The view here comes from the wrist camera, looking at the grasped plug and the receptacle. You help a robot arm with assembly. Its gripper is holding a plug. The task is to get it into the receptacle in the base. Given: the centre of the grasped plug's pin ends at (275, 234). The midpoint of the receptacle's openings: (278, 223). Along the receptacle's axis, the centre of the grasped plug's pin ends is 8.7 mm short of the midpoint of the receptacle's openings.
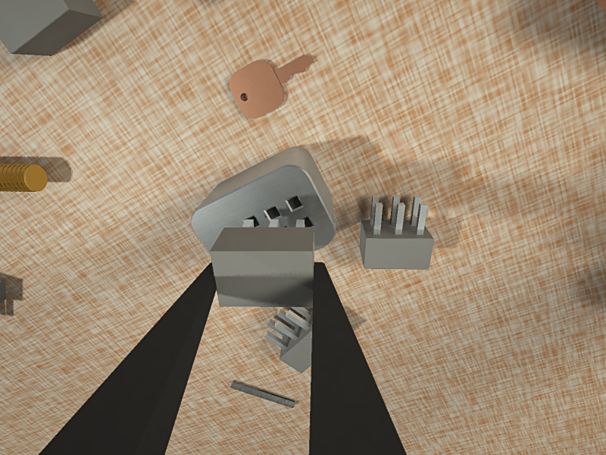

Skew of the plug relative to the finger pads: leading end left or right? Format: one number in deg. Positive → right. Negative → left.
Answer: 0
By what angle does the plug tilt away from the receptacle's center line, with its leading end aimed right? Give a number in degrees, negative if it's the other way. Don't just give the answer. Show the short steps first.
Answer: Leading end at (275, 234)
30 mm back along its center line: (266, 268)
If it were straight, that would be at (266, 268)
The difference has a component of 0.0 px left
At about 2.55 px/mm, that's 0.0 / 2.55 = 0.0 mm
Its back end leans asin(0.0 / 30) = 0° that way
Answer: 0
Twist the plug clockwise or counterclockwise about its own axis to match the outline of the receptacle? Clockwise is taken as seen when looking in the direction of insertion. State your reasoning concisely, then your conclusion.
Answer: Across its leading end, its midline runs from (247, 234) to (304, 234)
Matched to the receptacle, that would run from (251, 245) to (301, 223)
So it's rolled about 25° clockwise
Answer: counterclockwise
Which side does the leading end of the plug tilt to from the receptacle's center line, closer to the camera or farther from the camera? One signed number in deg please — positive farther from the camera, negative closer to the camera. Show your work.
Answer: If it were straight, the plug would be seen about 28° from end-on
It's seen about 28° from end-on
Its back end leans 28 - 28 = 0°
Answer: 0
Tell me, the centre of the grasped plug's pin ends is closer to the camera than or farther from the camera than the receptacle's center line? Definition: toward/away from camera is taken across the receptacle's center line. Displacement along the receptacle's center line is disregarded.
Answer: farther
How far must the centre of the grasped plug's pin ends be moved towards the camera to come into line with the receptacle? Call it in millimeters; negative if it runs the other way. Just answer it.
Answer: +1.8
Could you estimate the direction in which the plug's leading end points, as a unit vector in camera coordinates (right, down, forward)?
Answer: [0.05, -0.43, 0.90]
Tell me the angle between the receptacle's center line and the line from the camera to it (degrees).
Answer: 26
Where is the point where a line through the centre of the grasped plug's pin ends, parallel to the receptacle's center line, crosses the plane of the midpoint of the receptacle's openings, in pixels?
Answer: (278, 226)
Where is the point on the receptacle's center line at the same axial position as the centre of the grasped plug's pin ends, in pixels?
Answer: (276, 231)
